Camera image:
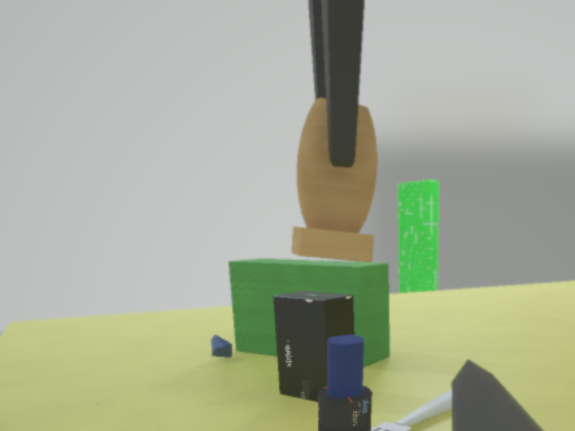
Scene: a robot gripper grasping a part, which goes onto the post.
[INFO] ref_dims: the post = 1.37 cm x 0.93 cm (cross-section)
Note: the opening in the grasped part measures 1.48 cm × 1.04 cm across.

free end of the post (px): [346, 339]

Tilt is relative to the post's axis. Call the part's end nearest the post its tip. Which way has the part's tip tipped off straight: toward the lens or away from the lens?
Toward the lens, by 9°.

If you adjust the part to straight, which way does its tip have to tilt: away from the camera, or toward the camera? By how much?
Away from the camera, 9 degrees
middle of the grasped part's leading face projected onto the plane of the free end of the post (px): [330, 340]
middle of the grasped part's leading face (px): [330, 257]

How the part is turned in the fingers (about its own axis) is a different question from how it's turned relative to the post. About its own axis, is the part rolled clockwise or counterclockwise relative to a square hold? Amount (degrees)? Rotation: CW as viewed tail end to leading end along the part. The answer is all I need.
3° counterclockwise

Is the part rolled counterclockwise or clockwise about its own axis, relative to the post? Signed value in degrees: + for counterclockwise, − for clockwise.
-8

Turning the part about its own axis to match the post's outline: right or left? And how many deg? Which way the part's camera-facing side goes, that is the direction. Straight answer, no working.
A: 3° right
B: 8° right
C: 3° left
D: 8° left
B

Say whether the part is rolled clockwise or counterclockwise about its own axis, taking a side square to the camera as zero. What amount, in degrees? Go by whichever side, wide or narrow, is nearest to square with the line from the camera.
11° counterclockwise
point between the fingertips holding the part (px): [335, 160]
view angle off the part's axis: 87°
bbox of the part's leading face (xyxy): [290, 252, 372, 262]
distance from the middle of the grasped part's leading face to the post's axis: 6.0 mm
